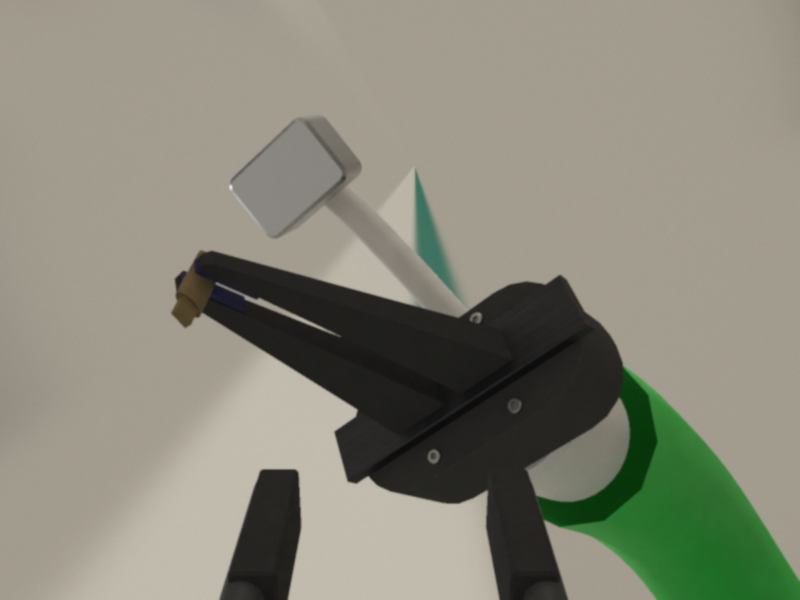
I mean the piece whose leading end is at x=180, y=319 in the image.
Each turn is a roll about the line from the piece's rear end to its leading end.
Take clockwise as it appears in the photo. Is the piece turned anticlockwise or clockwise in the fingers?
clockwise
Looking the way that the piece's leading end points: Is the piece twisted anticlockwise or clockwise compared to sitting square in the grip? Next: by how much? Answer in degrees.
anticlockwise, 9 degrees
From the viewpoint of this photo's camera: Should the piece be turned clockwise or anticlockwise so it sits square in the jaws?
anticlockwise
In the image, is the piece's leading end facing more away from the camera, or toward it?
toward
